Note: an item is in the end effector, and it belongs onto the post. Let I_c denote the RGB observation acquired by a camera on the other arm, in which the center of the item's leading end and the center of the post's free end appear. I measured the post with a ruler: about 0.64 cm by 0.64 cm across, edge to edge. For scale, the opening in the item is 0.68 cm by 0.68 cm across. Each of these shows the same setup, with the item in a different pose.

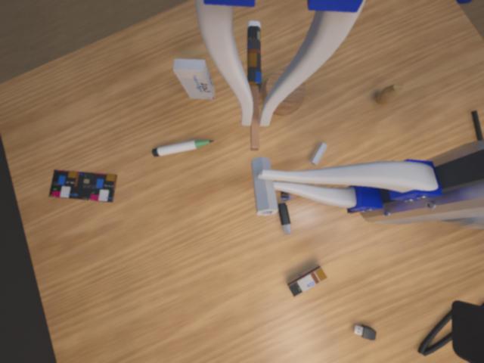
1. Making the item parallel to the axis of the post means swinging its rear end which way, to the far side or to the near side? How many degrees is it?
8° to the far side

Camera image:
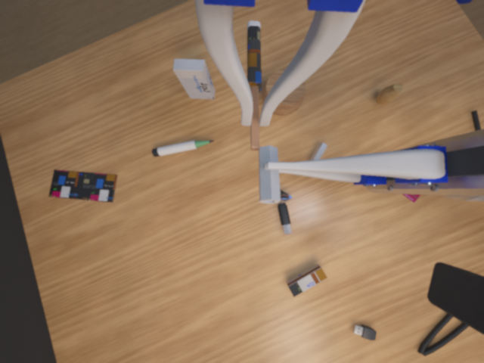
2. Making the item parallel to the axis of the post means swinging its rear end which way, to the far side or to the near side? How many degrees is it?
0°

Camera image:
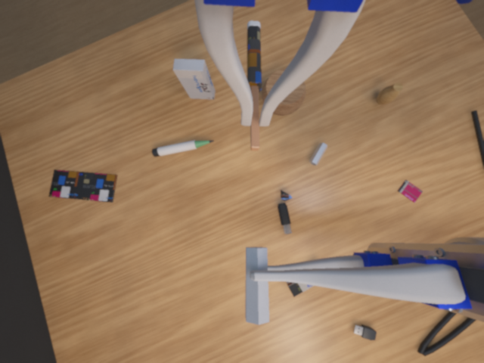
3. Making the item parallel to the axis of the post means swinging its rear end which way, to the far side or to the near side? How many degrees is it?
0°

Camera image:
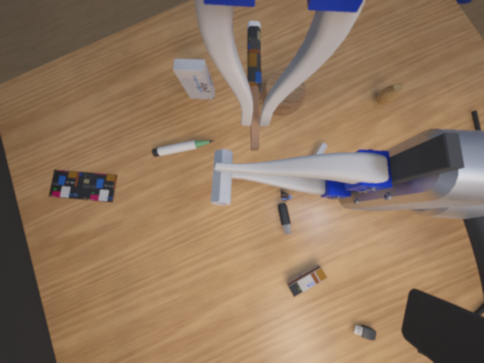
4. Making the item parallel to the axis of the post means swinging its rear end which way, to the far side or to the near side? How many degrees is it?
1° to the near side

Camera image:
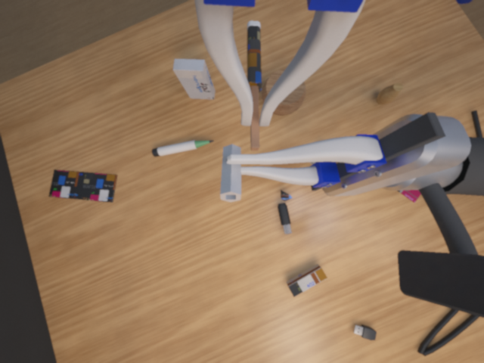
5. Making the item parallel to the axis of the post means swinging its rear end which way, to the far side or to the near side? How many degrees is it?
14° to the far side

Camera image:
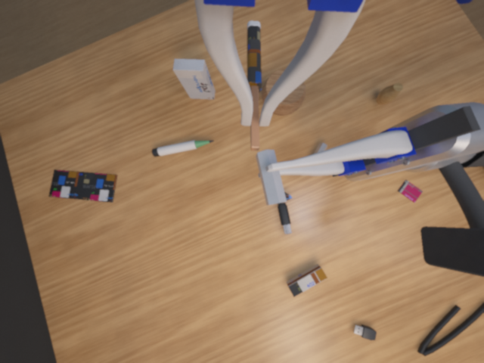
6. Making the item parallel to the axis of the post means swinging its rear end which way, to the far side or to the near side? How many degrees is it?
9° to the near side
